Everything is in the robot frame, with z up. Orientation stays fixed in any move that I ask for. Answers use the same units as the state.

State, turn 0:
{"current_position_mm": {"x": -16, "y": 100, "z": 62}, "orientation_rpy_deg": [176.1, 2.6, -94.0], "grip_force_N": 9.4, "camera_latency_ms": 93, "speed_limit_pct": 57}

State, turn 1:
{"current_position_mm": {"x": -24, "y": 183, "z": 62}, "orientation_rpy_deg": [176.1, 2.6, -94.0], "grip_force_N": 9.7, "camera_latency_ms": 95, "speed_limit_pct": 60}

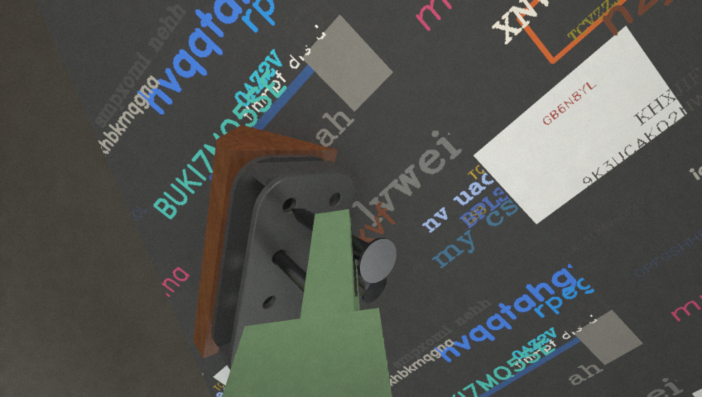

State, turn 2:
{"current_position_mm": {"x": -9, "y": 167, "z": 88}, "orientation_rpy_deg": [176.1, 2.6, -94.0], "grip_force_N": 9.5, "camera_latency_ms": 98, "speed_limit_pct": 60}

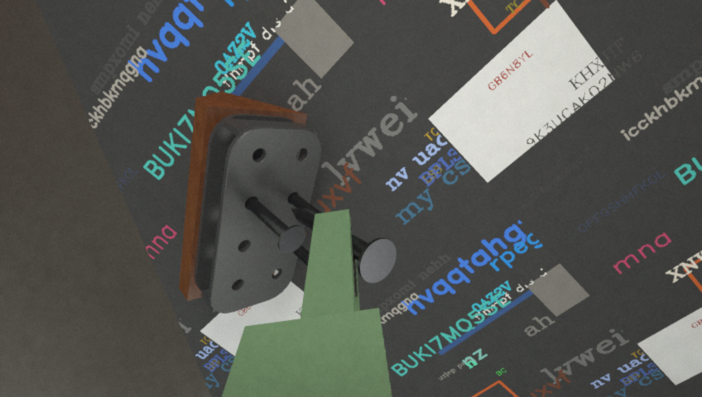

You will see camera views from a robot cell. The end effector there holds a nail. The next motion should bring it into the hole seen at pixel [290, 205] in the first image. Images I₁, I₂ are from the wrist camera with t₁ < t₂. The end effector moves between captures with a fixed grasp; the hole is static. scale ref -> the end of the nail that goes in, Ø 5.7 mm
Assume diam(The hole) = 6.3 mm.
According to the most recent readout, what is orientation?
[176.1, 2.6, -94.0]
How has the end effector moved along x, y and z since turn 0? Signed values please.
{"x": 7, "y": 67, "z": 26}
